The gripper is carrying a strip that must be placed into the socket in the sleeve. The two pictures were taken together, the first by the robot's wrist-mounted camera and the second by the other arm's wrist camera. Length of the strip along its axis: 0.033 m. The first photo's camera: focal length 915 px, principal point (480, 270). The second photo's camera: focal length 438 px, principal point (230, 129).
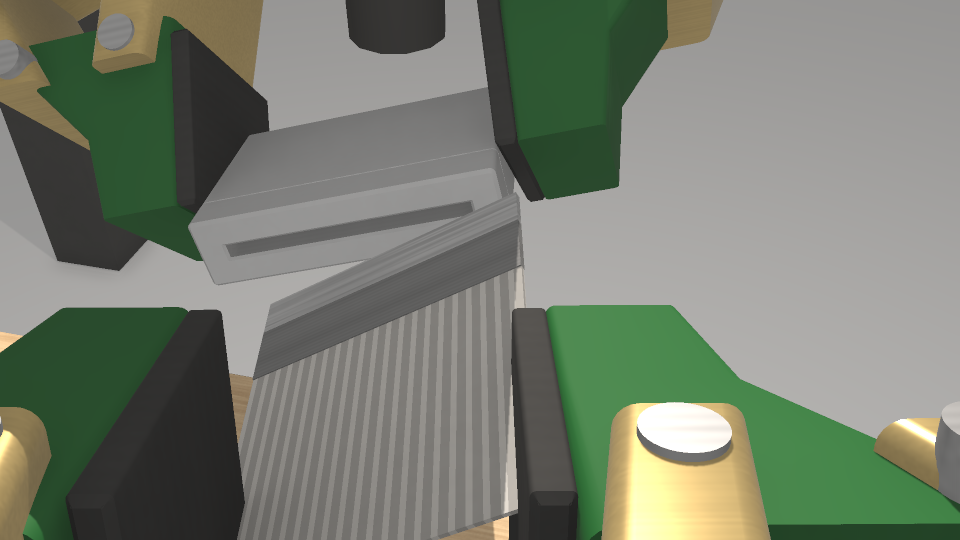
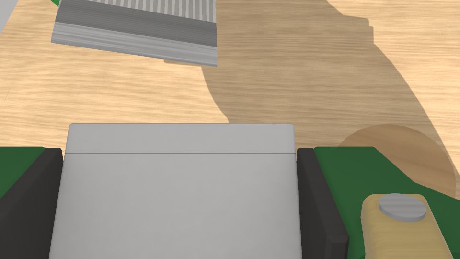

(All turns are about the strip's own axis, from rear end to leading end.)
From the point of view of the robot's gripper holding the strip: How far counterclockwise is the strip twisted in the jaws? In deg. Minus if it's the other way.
29.4
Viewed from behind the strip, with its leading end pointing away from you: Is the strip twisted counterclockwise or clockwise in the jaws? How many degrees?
Counterclockwise, 29.4 degrees
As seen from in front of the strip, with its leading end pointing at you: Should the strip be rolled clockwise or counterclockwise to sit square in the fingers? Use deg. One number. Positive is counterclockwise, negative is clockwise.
29.4
